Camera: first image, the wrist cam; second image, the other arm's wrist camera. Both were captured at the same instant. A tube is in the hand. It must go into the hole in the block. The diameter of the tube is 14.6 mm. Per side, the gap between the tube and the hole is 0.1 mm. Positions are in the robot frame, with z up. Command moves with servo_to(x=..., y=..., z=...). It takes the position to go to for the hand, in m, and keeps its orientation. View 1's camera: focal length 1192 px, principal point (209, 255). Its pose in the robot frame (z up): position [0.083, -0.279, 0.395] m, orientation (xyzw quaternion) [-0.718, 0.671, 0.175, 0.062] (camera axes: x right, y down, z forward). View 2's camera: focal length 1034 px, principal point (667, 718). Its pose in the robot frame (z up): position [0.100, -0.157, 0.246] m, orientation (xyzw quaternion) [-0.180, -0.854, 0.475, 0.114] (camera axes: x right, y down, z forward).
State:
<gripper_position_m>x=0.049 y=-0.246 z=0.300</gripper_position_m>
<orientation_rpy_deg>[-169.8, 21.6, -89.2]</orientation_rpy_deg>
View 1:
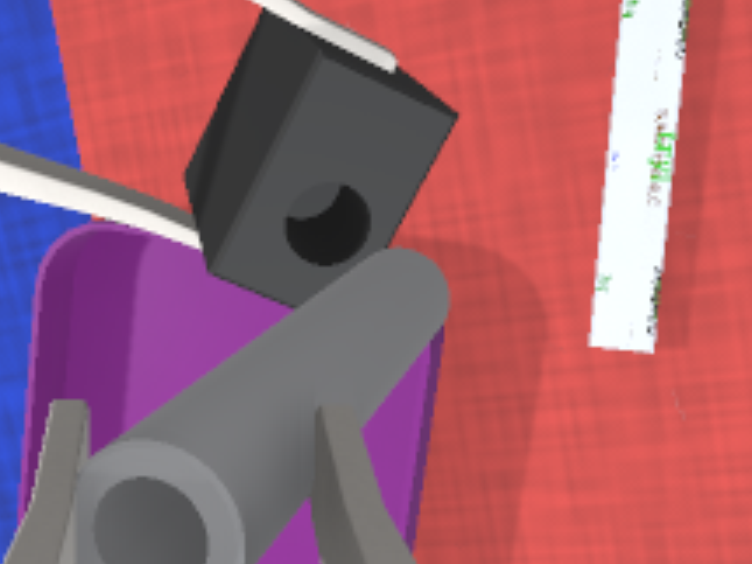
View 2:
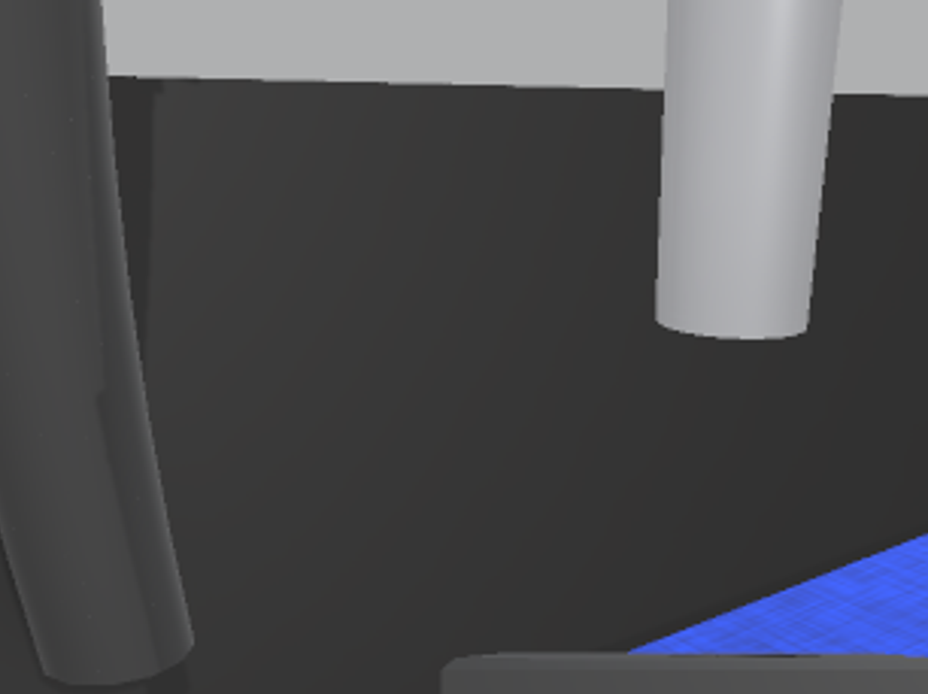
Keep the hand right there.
servo_to(x=0.049, y=-0.246, z=0.300)
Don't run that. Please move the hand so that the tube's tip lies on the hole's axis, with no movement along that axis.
servo_to(x=0.049, y=-0.242, z=0.302)
